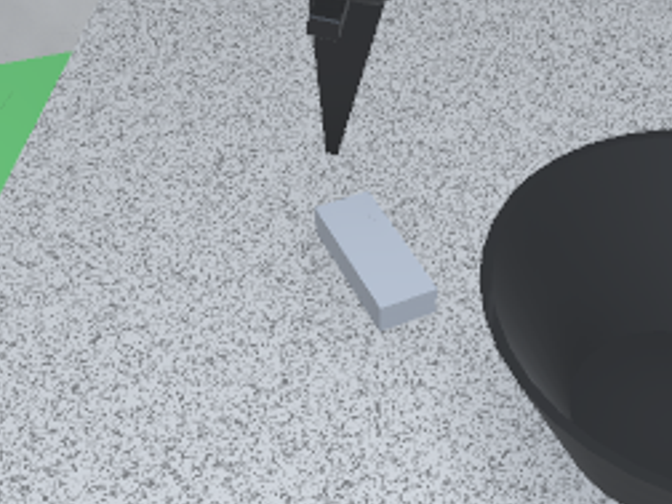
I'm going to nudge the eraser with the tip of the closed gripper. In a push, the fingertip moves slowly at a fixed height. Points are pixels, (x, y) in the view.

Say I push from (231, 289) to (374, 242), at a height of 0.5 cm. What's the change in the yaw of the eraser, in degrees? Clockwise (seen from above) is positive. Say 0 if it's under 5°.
36
